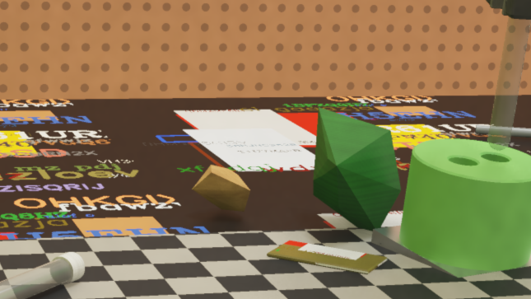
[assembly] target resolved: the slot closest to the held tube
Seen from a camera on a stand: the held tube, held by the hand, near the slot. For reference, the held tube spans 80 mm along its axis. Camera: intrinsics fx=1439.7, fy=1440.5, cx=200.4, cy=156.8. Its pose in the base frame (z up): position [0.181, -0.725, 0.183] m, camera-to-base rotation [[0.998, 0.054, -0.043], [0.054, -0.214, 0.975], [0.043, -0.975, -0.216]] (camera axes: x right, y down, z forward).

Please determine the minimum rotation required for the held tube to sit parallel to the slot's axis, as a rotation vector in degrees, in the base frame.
[0, 0, 0]
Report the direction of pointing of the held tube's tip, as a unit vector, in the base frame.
[-0.06, 0.10, -0.99]
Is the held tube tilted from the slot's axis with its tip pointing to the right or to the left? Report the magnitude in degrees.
0°
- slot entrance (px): (495, 157)
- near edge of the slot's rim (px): (494, 160)
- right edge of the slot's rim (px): (509, 159)
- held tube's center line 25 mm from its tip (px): (507, 91)
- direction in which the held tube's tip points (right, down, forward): [-0.10, 0.95, 0.31]
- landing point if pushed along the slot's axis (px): (495, 157)
